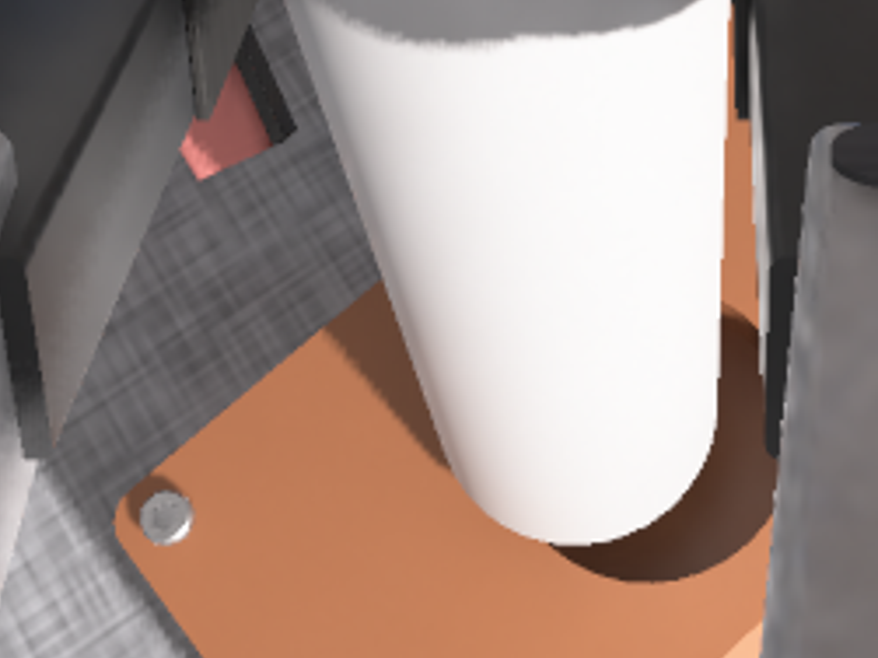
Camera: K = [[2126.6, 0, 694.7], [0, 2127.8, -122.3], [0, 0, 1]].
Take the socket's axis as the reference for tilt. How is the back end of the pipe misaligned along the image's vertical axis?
Tilted up
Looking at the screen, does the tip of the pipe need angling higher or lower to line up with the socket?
Higher
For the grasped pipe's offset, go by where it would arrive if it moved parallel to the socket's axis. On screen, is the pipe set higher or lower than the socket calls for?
higher
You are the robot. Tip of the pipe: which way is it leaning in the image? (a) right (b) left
b
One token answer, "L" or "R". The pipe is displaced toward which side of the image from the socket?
L
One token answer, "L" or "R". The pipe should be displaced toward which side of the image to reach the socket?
R
